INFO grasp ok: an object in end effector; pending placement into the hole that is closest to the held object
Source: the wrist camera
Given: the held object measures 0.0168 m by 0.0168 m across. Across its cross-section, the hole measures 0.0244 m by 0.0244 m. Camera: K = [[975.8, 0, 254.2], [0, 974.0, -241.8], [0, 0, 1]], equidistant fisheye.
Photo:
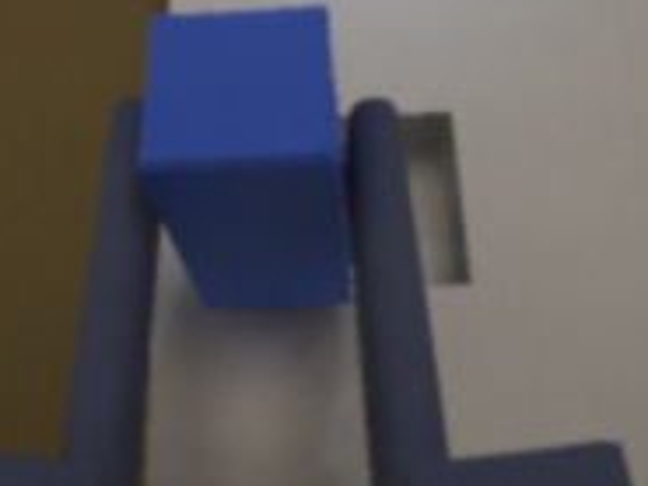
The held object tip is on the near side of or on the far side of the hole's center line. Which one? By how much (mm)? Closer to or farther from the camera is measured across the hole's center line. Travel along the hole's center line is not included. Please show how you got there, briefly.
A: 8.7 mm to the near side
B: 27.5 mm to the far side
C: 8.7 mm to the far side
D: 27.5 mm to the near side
Leading end at (278,245), hole at (365,199)
Gap along the axis ≈ 1.9 mm
Pushed straight in, it lands at (278,250)
Its miss has a component of 64.3 px to the near side
Scale that way ≈ 7.39 px/mm
Offset = 64.3 / 7.39 = 8.7 mm
Final answer: A
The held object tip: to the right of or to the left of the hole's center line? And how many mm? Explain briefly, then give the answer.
Leading end at (278,245), hole at (365,199)
Gap along the axis ≈ 1.9 mm
Pushed straight in, it lands at (278,250)
Its miss has a component of 76.9 px left
Scale that way ≈ 8.15 px/mm
Offset = 76.9 / 8.15 = 9.4 mm
Final answer: 9.4 mm left
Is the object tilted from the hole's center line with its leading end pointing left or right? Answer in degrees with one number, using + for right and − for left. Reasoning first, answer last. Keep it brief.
Leading end at (278,245)
30 mm back along its center line: (247,126)
If it were straight, that would be at (285,144)
The difference has a component of 41.5 px left
At about 10.65 px/mm, that's 41.5 / 10.65 = 3.9 mm
Its upper end leans asin(3.9 / 30) = 7° that way, so its leading end points right
Final answer: 7
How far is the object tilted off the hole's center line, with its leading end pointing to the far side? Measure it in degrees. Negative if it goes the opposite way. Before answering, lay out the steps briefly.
Leading end at (278,245)
30 mm back along its center line: (247,126)
If it were straight, that would be at (285,144)
The difference has a component of 13.0 px to the far side
At about 9.45 px/mm, that's 13.0 / 9.45 = 1.4 mm
Its upper end leans asin(1.4 / 30) = 3° that way, so its leading end points to the near side
Final answer: -3
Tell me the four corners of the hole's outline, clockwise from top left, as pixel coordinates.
(267,116), (451,111), (471,284), (268,292)
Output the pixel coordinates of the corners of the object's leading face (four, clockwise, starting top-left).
(216,192), (340,186), (346,300), (212,306)
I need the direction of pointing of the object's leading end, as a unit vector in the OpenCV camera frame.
[0.12, 0.78, 0.62]
